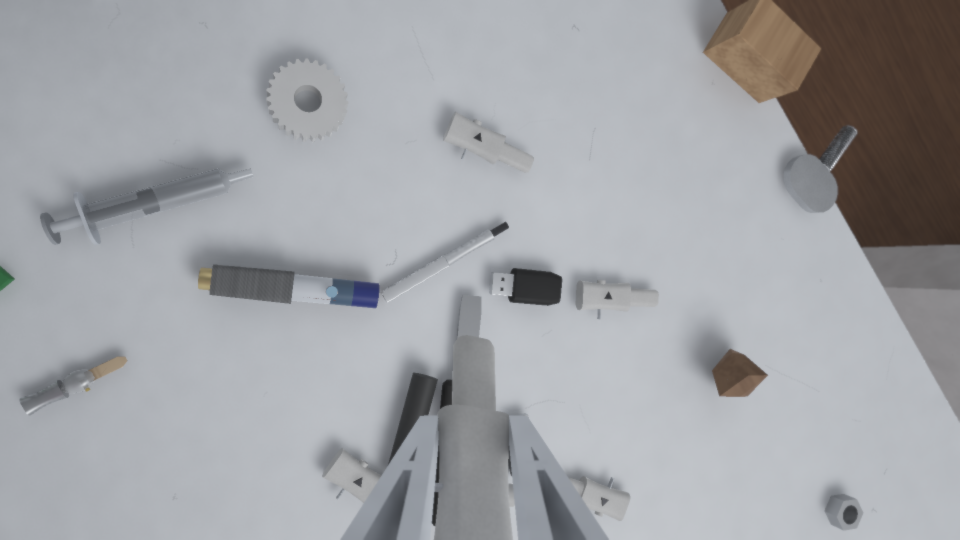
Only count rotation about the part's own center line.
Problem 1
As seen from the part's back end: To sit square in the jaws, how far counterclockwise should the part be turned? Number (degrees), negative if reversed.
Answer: 20.7
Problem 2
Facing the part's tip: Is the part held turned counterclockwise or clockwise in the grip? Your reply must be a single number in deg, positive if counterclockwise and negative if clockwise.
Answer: 20.7
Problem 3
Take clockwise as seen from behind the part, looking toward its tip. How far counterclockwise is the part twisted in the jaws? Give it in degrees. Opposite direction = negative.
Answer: -20.7
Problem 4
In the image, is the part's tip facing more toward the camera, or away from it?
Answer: Away
